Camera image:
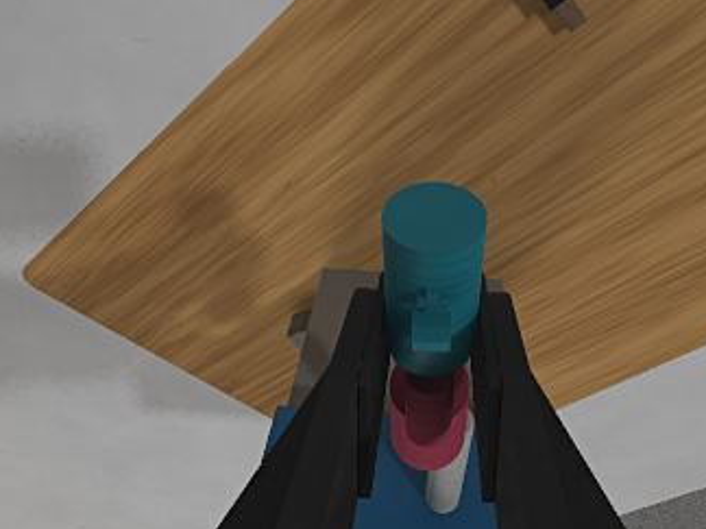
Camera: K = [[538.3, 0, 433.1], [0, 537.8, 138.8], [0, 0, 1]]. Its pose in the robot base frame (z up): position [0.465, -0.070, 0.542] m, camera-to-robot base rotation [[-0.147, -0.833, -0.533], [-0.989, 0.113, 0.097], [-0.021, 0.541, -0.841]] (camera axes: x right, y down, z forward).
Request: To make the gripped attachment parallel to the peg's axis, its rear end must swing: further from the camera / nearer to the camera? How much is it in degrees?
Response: 1° further
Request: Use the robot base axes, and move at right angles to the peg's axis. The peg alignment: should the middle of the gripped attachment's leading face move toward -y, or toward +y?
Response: -y
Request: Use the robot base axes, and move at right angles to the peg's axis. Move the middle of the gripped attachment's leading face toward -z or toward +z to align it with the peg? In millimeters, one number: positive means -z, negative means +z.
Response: 3.8
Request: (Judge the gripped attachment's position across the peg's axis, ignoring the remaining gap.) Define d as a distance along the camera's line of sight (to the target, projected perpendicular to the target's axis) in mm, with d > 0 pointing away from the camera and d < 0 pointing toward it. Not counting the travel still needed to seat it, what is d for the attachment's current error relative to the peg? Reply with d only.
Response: -4.7
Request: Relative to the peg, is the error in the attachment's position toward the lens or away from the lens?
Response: Toward the lens
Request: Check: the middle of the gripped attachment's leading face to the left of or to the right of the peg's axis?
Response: Left
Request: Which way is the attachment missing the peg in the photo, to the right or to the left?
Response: It's missing it to the left.
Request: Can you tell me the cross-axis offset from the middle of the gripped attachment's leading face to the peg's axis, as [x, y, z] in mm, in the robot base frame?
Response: [-1.5, -6.7, -3.8]
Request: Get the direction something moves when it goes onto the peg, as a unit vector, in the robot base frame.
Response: [-0.98, 0.22, 0.00]
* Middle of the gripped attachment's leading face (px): (428,431)
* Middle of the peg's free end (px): (455,420)
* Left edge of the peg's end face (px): (438,417)
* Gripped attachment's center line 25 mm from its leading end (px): (429,373)
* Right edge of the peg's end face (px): (471,423)
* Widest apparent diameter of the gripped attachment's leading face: 75 px
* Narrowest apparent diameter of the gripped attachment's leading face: 74 px
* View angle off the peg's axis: 30°
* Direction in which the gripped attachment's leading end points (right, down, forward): [-0.02, 0.83, 0.56]
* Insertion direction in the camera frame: [-0.07, 0.84, 0.54]
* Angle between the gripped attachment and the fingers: 71°
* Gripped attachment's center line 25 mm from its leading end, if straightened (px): (435,371)
